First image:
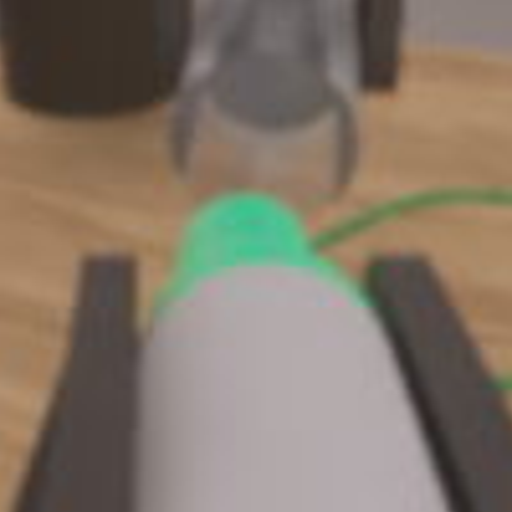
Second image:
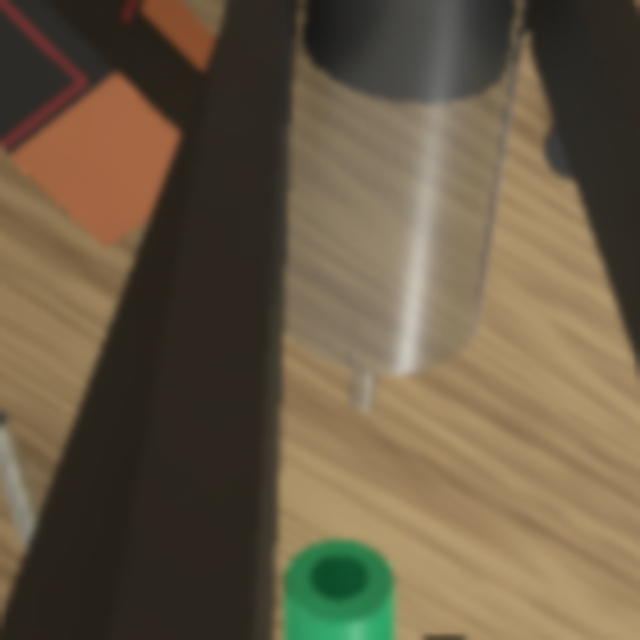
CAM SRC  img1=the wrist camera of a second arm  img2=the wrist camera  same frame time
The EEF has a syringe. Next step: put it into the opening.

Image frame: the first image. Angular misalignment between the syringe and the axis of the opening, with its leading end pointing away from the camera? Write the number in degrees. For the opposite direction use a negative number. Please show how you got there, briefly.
Leading end at (258, 189)
50 mm back along its center line: (275, 49)
If it were straight, that would be at (238, 89)
The difference has a component of 33.3 px towards the camera
At about 6.93 px/mm, that's 33.3 / 6.93 = 4.8 mm
Its back end leans asin(4.8 / 50) = 6° that way, so its leading end points away from the camera
Final answer: 6
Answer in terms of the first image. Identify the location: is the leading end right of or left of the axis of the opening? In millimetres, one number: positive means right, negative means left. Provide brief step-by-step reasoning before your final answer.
Leading end at (258, 189), opening at (244, 255)
Gap along the axis ≈ 22.8 mm
Pushed straight in, it lands at (271, 255)
Its miss has a component of 27.2 px right
Scale that way ≈ 10.2 px/mm
Offset = 27.2 / 10.2 = 2.7 mm
Final answer: 2.7
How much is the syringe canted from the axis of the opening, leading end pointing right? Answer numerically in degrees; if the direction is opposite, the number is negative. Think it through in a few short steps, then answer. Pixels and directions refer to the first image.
Leading end at (258, 189)
50 mm back along its center line: (275, 49)
If it were straight, that would be at (238, 89)
The difference has a component of 43.6 px right
At about 7.12 px/mm, that's 43.6 / 7.12 = 6.1 mm
Its back end leans asin(6.1 / 50) = 7° that way, so its leading end points left
Final answer: -7
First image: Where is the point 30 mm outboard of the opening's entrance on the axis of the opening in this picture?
(231, 171)
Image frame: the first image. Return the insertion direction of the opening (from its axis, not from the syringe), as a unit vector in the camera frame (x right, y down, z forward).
[0.00, 0.23, -0.97]
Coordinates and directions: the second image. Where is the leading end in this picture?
(361, 400)
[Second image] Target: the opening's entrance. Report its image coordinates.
(338, 576)
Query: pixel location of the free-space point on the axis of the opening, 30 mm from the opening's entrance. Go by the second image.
(335, 341)
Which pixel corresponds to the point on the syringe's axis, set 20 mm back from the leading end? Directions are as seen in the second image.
(379, 248)
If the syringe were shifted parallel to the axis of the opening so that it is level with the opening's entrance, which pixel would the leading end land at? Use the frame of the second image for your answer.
(362, 576)
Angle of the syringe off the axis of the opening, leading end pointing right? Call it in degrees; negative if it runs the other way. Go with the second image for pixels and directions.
-6
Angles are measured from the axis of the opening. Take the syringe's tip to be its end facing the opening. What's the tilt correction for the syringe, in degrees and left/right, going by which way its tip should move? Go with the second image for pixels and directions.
6° right
